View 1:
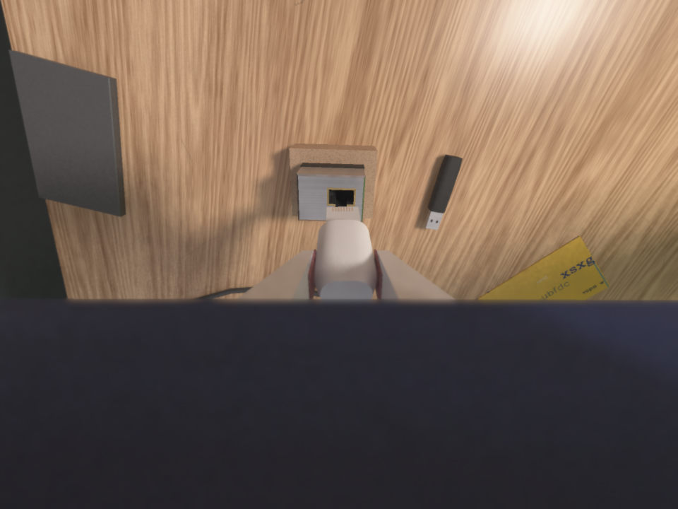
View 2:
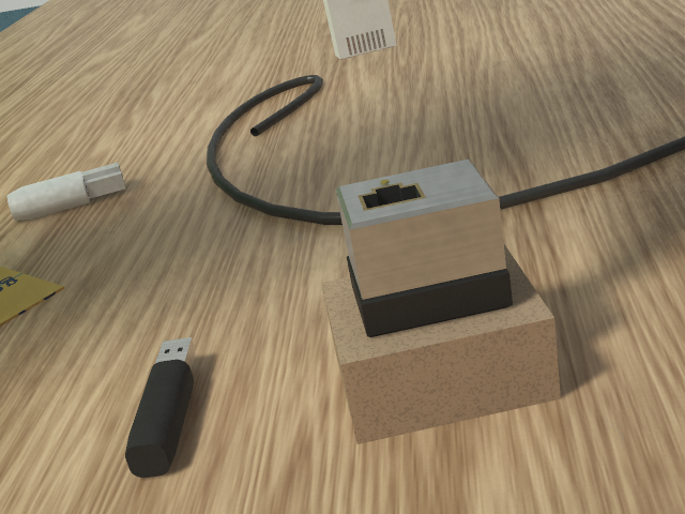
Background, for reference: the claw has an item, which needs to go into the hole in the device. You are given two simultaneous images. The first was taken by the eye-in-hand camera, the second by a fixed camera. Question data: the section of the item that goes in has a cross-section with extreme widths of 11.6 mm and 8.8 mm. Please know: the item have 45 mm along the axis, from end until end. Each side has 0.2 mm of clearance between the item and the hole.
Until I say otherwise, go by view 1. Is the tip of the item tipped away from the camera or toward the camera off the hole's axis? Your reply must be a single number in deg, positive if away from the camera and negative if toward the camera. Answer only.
-6.7
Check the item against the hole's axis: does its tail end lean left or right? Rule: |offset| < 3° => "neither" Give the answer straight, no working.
neither
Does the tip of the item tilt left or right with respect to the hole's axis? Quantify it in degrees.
Left, 2.0°
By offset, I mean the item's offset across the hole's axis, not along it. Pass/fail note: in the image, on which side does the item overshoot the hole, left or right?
Right
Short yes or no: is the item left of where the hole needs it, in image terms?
No
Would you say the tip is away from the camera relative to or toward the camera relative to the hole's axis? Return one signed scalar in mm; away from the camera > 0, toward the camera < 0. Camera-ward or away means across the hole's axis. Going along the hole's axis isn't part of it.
-2.9
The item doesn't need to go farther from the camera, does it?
Yes, it does.
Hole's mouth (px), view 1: [341, 197]
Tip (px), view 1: [342, 214]
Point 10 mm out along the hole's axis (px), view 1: [341, 203]
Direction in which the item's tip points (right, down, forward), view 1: [-0.01, -0.55, 0.83]
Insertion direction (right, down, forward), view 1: [0.02, -0.45, 0.89]
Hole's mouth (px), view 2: [391, 196]
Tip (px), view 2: [365, 51]
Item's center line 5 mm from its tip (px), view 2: [360, 26]
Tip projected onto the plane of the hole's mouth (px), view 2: [390, 202]
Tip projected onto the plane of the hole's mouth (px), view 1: [343, 191]
